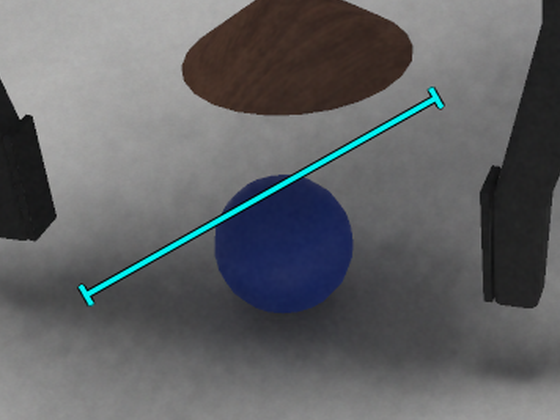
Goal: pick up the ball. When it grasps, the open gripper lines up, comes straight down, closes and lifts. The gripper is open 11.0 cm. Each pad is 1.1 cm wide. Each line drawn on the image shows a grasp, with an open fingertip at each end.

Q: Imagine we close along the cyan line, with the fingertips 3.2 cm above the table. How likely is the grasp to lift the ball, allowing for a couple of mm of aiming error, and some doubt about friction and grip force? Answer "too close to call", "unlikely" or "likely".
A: unlikely
